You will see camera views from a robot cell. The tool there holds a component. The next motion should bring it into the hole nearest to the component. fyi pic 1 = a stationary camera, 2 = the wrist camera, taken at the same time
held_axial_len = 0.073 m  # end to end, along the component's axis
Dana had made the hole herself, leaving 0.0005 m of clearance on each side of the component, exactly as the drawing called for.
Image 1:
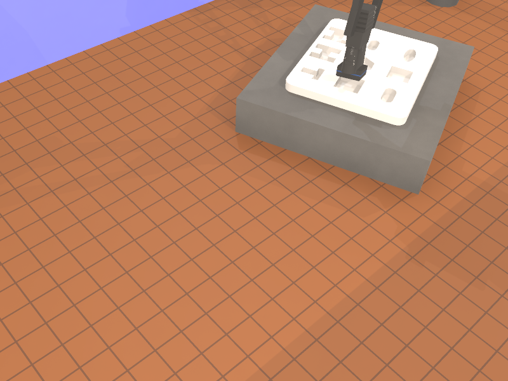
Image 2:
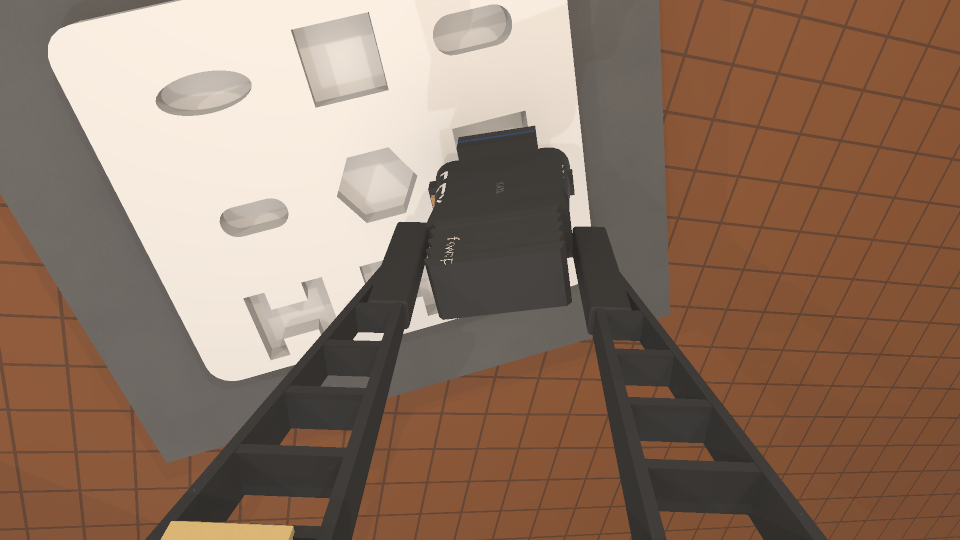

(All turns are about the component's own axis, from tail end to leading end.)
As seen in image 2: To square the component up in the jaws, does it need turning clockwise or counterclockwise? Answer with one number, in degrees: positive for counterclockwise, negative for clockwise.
-10.4
